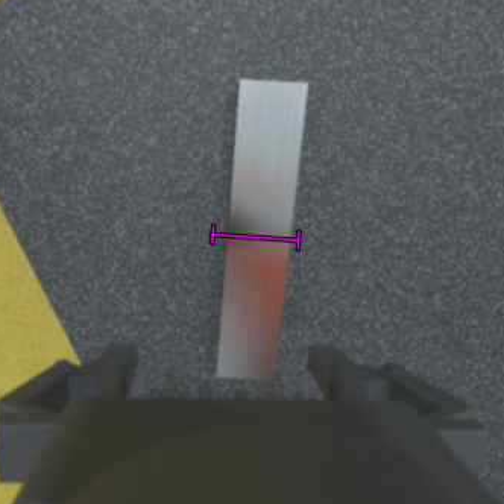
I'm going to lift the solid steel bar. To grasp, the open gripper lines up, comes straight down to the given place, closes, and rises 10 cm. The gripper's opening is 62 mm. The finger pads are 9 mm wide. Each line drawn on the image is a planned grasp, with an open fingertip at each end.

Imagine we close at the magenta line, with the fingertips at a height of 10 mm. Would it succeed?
Yes
